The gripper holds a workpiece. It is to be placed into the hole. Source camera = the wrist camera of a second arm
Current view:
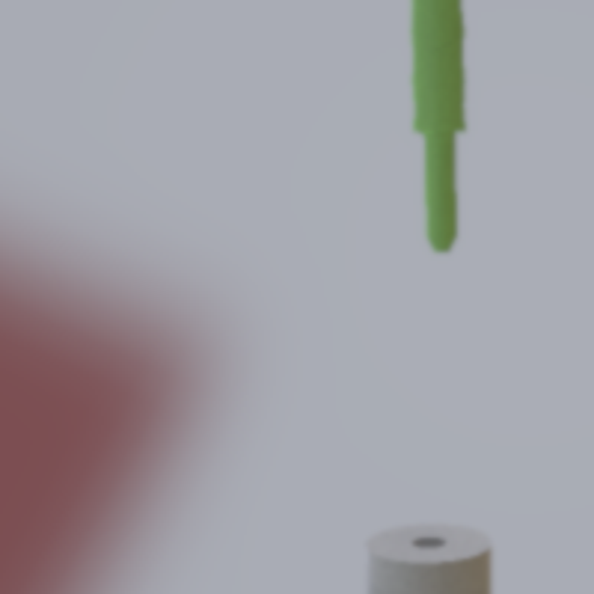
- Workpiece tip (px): x=442, y=252
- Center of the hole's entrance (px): x=429, y=542
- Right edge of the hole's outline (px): x=446, y=542
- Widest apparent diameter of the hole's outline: 35 px
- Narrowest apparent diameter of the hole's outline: 10 px
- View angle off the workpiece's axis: 88°
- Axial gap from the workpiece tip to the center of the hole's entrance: 33.9 mm
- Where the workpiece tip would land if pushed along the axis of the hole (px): x=444, y=547

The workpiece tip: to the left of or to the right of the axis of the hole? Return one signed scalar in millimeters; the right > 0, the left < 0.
1.7

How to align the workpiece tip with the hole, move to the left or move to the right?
Left

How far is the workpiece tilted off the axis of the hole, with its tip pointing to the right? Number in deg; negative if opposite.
1

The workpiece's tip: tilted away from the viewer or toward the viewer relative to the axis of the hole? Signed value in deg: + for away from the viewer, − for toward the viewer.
-4

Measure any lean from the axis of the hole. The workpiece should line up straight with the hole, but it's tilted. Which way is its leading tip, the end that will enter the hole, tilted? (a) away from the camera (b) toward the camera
b
